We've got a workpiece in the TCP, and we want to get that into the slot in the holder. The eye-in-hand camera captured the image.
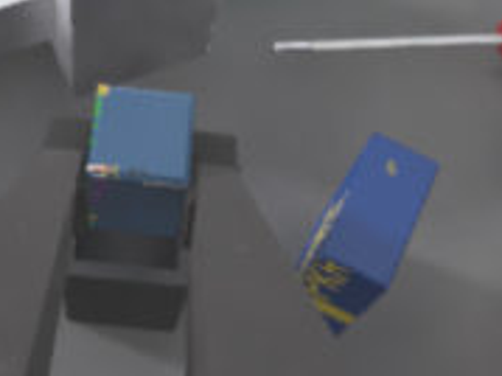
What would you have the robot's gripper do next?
It's lined up and straight, so push it straight in.
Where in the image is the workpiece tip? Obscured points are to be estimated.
(136, 193)
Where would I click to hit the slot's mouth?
(131, 215)
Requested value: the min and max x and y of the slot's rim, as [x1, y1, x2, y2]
[73, 162, 186, 270]
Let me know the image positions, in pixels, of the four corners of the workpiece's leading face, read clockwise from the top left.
(102, 153), (177, 161), (171, 233), (93, 225)
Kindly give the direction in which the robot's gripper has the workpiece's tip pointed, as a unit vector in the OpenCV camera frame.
[-0.08, 0.35, 0.93]
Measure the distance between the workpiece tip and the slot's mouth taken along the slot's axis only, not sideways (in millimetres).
12.9 mm
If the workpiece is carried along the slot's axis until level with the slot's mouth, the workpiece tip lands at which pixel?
(134, 214)
